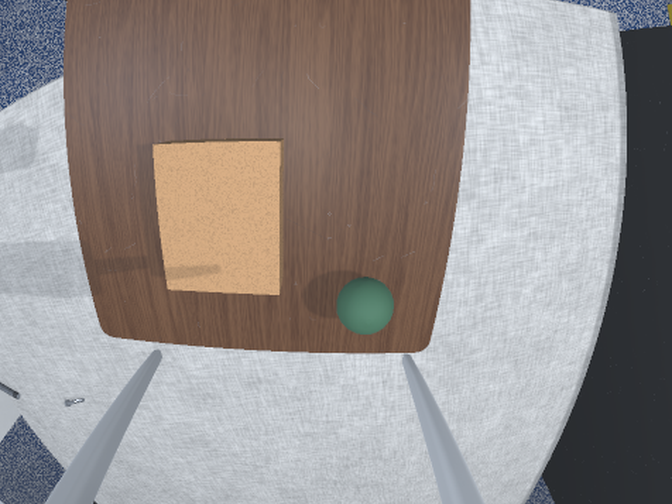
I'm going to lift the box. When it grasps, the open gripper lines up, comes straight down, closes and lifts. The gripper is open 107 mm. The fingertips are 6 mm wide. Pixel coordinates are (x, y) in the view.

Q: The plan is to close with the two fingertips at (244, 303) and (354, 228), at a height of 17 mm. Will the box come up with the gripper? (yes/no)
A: no
